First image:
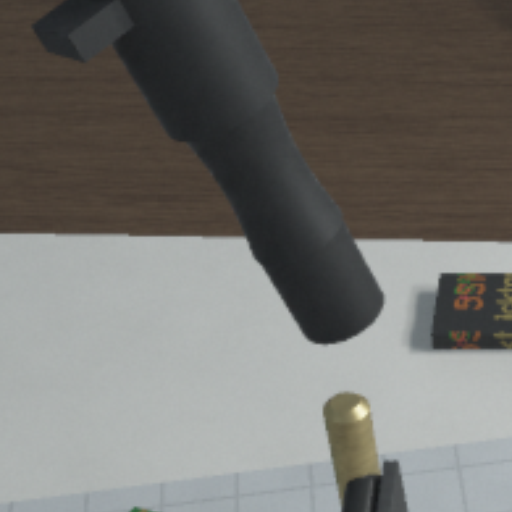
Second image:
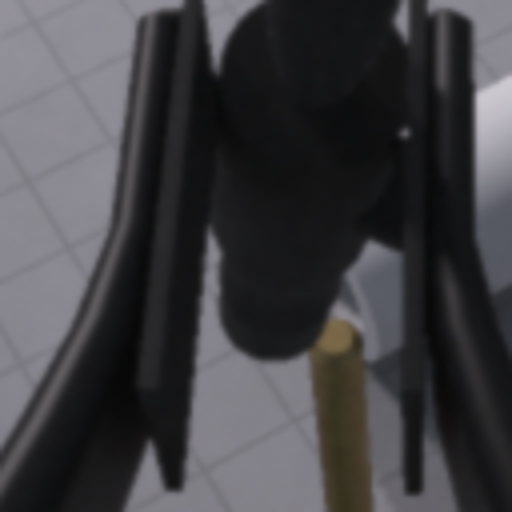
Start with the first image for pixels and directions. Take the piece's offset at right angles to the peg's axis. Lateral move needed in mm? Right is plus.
-1.7 mm
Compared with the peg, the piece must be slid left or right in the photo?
Left
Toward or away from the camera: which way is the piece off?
Away from the camera
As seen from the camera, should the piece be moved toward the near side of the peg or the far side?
near
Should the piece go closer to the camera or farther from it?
Closer
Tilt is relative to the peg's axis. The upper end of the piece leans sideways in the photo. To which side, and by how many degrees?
Left, 17°
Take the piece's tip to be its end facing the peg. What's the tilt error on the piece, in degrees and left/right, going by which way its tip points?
17° right
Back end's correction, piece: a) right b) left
a
